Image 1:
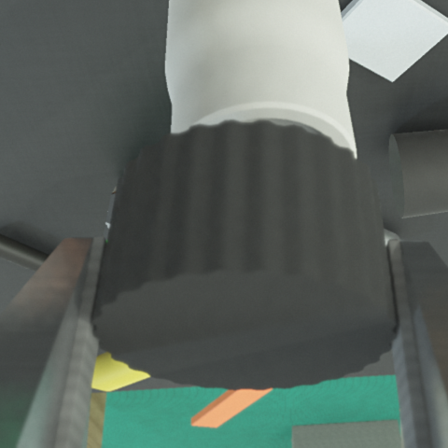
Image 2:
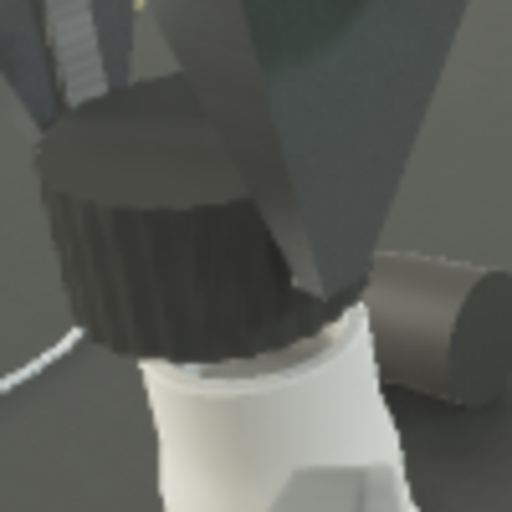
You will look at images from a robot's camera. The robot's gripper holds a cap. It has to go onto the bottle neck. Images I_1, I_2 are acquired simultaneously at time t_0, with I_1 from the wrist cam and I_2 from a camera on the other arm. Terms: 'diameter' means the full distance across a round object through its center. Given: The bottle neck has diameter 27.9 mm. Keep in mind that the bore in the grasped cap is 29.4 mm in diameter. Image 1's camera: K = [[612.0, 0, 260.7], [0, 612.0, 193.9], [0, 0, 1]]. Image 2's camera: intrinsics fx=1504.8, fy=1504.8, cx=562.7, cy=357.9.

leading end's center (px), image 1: (247,207)
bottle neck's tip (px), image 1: (263,170)
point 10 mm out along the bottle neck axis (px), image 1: (267,226)
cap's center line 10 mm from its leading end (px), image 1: (246,274)
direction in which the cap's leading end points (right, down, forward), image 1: [0.00, -0.81, 0.58]
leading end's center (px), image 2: (223,280)
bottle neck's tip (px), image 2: (253,328)
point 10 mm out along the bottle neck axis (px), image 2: (238,257)
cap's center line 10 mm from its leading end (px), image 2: (209,204)
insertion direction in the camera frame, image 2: [0.07, 0.84, 0.54]
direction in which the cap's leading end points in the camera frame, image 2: [0.03, 0.82, 0.57]
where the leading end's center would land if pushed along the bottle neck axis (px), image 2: (238,352)
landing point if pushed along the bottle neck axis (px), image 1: (245,150)
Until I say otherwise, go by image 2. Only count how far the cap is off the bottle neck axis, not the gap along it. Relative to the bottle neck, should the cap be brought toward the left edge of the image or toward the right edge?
It should be brought toward the right edge.
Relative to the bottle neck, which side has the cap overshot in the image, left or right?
Left
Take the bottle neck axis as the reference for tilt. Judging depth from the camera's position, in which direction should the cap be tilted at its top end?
Away from the camera's position
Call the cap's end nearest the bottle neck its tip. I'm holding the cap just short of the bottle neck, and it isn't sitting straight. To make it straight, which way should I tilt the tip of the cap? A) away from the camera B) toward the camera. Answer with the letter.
B
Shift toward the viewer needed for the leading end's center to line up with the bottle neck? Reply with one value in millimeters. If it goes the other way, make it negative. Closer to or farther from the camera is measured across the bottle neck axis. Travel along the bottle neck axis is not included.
-5.0
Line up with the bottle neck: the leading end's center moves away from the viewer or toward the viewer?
away
